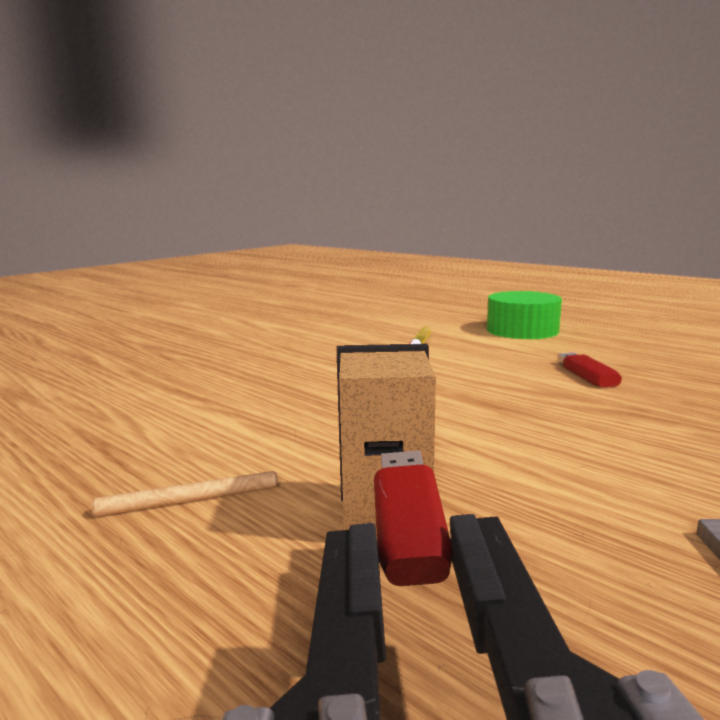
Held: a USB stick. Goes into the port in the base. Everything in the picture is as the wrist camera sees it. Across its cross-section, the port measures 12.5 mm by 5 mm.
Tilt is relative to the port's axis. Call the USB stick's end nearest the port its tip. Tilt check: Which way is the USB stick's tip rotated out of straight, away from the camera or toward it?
The tip is rotated 3° toward the camera.
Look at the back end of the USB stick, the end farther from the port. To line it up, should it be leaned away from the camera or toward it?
Toward it
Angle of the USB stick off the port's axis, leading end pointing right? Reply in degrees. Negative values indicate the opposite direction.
1
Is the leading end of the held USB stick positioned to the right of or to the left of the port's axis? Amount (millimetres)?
Right, 5 mm
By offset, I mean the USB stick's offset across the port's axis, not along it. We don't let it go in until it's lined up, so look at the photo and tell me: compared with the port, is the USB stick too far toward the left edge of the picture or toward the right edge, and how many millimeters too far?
Toward the right edge, 5 mm
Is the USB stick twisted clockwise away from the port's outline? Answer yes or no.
No
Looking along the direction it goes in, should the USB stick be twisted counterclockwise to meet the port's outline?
No.
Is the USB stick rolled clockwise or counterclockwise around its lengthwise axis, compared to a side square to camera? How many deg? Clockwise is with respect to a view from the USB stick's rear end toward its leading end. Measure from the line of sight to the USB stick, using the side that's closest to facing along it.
Clockwise, 4 degrees
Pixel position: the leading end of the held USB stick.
(401, 458)
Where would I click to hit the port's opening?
(383, 448)
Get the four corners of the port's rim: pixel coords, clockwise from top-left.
(364, 441), (403, 440), (403, 454), (364, 455)
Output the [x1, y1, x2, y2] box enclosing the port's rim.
[364, 440, 403, 455]
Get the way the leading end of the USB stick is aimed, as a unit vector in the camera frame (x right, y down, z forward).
[-0.01, -0.33, 0.94]
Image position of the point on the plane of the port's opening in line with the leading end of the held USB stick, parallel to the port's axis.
(398, 446)
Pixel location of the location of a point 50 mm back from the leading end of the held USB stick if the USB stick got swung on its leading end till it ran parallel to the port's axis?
(419, 558)
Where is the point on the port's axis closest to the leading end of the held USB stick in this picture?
(385, 459)
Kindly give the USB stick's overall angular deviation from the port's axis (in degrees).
3 degrees
